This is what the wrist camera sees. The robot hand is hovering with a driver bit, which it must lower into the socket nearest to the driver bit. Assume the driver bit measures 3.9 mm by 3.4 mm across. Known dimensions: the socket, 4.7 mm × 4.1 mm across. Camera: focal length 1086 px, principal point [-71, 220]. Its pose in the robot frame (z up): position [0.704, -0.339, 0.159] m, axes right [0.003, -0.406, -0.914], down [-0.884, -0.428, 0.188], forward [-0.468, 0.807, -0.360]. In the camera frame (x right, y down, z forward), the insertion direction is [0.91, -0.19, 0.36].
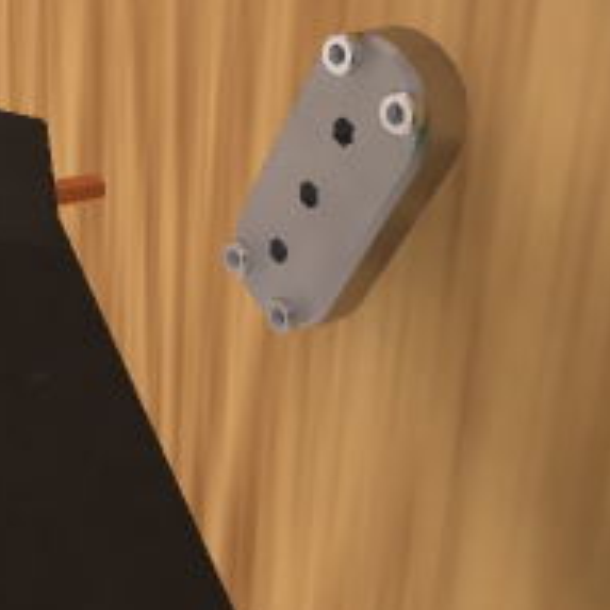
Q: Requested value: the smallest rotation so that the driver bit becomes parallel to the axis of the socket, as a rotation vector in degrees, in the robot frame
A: [-7, -6, 0]
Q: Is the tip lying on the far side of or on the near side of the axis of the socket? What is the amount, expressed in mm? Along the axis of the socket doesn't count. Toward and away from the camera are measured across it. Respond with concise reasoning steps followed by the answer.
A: Tip at [97, 187], socket at [343, 131]
Gap along the axis ≈ 42.4 mm
Pushed straight in, it lands at [344, 136]
Its miss has a component of 0.3 px to the near side
Scale that way ≈ 4.89 px/mm
Offset = 0.3 / 4.89 = 0.1 mm
Answer: 0.1 mm to the near side
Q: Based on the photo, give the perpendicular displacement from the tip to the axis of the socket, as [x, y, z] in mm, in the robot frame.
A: [0.6, 0.4, 0.0]
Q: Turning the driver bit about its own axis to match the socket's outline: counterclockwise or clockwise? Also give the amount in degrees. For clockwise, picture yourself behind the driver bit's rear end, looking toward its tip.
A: Unclear from this view: somewhere between 10 degrees clockwise and 29 degrees counterclockwise. I'd look again from closer, or from another side.
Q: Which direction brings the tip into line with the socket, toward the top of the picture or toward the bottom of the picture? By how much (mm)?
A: 0.7 mm up
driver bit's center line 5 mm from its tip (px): [68, 192]
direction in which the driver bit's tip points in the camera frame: [0.86, -0.14, 0.50]
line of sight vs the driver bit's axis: 51 degrees
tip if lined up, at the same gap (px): [96, 182]
